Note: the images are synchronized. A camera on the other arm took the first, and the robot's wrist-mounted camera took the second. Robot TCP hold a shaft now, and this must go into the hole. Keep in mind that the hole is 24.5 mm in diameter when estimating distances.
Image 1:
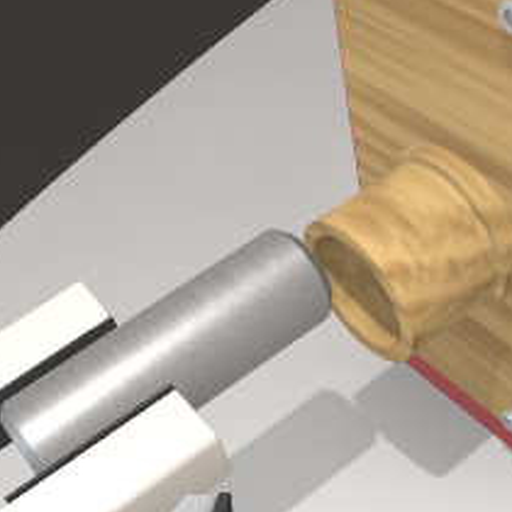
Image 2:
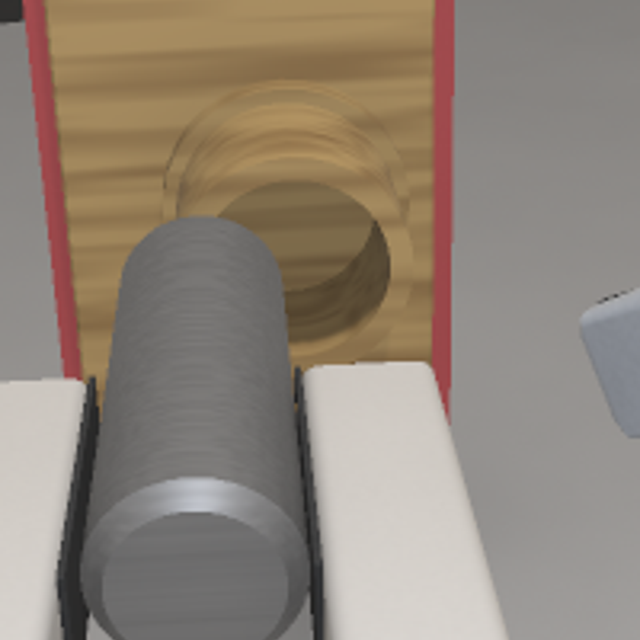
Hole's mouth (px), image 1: [355, 293]
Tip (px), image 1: [305, 269]
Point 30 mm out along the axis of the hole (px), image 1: [222, 387]
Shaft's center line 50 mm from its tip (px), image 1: [81, 420]
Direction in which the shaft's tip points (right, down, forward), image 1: [0.74, -0.51, 0.43]
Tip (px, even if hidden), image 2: [201, 284]
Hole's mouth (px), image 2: [293, 271]
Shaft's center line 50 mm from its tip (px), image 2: [196, 511]
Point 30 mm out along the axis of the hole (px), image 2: [307, 387]
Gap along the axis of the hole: 3 mm
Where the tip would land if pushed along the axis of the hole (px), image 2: [201, 275]
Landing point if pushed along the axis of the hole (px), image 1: [316, 261]
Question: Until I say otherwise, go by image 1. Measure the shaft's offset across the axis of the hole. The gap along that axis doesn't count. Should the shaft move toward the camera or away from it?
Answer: toward
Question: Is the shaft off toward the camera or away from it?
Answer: away
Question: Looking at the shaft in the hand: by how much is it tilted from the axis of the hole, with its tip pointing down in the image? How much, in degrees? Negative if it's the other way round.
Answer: 0
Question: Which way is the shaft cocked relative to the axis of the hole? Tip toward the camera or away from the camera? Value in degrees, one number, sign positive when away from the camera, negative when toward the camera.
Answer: 0
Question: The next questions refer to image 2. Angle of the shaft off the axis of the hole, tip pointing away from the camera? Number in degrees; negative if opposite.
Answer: 0
